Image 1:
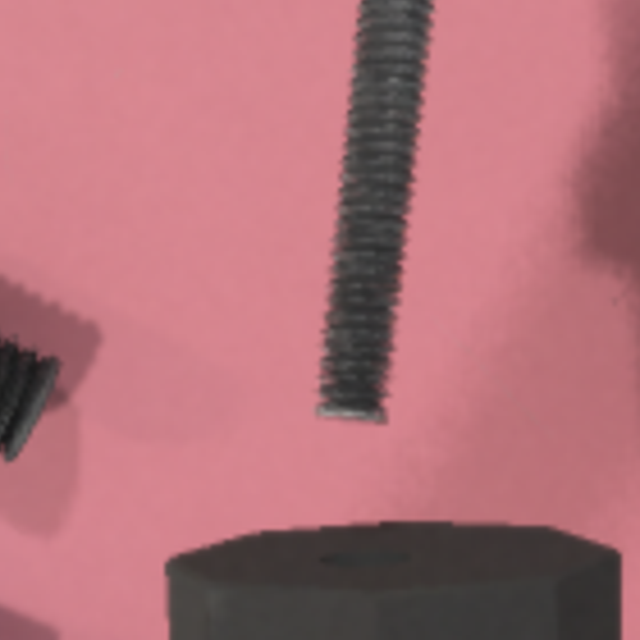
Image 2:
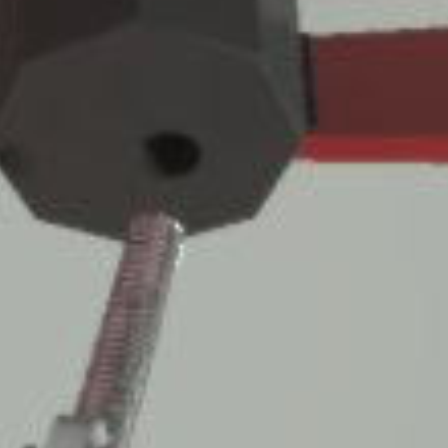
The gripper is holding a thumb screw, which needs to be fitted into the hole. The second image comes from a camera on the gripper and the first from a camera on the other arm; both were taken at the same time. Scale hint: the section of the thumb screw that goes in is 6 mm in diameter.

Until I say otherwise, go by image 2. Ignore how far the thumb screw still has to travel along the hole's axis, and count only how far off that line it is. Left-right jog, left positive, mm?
-1.2 mm

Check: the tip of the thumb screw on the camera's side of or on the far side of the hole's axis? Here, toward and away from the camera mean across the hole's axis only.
Far side

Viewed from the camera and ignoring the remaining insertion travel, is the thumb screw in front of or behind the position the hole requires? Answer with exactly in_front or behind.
behind

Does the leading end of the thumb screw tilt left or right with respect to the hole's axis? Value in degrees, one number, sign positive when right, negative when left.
10

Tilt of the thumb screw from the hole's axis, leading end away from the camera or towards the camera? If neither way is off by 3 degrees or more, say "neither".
Away

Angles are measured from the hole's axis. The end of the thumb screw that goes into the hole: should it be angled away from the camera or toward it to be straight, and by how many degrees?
Toward the camera, 8°
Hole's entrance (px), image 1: [365, 558]
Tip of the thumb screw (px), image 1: [349, 420]
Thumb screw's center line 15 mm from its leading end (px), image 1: [372, 220]
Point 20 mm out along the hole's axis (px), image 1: [356, 289]
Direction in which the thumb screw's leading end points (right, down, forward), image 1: [-0.12, 0.99, 0.03]
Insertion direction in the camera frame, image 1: [0.02, 0.98, 0.20]
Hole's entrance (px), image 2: [168, 155]
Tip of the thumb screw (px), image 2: [157, 232]
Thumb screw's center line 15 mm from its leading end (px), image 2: [129, 329]
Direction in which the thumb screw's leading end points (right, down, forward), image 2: [0.19, -0.68, 0.71]
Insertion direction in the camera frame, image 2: [0.01, -0.78, 0.63]
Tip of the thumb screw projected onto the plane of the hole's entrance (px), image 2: [157, 161]
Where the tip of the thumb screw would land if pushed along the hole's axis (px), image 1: [354, 556]

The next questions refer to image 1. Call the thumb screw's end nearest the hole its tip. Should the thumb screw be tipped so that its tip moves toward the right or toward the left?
Its tip should move toward the right.
